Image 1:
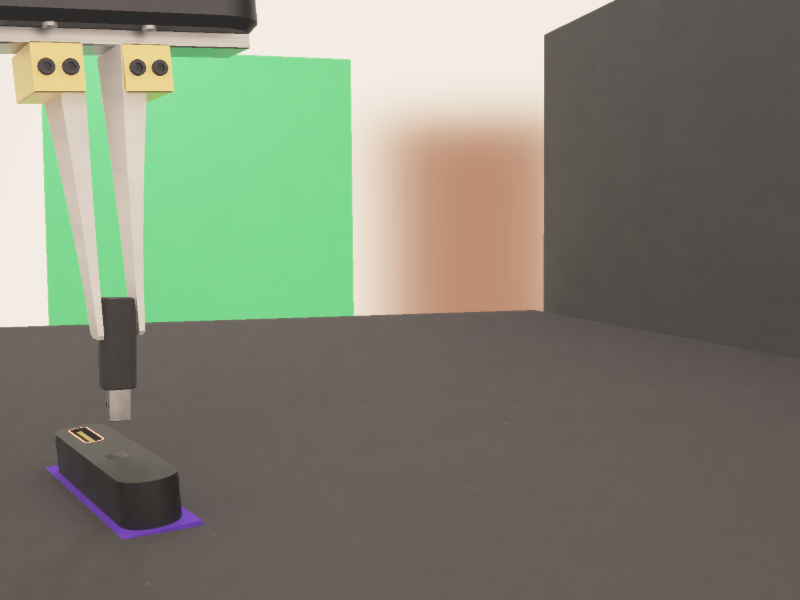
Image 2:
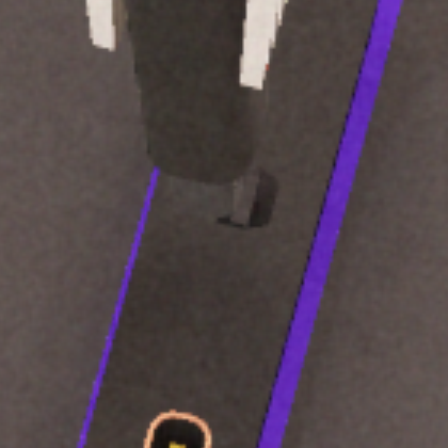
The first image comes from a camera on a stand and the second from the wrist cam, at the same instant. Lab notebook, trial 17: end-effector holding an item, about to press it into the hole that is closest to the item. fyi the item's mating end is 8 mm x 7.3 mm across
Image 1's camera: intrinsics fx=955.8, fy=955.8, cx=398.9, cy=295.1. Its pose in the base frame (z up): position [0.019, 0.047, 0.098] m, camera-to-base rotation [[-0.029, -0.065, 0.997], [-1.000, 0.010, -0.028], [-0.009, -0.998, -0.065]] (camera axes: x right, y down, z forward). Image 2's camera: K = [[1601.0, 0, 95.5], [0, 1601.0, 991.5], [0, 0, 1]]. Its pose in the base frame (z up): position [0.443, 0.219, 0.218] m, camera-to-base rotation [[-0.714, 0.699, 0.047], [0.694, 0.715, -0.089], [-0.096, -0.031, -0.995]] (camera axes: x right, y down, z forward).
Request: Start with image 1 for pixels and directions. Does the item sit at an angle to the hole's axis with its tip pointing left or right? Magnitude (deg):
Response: left, 5.3°
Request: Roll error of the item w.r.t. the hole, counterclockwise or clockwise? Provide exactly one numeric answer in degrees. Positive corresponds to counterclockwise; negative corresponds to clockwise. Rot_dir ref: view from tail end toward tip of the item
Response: -0.5
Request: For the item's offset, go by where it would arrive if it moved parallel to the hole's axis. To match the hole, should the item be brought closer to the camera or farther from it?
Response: Closer
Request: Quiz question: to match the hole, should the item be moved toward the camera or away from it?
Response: Toward it
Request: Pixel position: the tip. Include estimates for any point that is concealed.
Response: (117, 419)
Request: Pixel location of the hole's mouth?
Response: (116, 455)
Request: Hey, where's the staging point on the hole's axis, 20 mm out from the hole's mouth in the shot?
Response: (110, 402)
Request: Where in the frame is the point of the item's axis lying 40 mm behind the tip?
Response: (117, 312)
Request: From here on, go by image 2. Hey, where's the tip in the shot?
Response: (211, 186)
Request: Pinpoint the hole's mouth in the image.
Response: (245, 196)
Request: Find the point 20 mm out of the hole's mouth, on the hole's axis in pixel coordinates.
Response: (257, 107)
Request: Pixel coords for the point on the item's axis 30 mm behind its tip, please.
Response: (197, 26)
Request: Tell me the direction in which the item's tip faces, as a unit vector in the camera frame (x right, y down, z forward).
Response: [0.12, 0.04, 0.99]
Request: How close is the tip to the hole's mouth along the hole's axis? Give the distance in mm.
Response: 11.9 mm
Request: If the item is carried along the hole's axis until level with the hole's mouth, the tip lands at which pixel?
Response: (207, 235)
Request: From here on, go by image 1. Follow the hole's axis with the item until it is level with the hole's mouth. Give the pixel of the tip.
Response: (120, 450)
